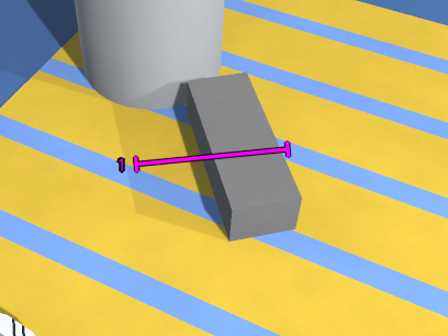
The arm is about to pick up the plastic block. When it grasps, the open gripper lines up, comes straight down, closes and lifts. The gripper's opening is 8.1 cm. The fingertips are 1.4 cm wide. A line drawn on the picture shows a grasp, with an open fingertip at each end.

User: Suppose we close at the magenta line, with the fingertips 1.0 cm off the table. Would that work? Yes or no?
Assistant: Yes
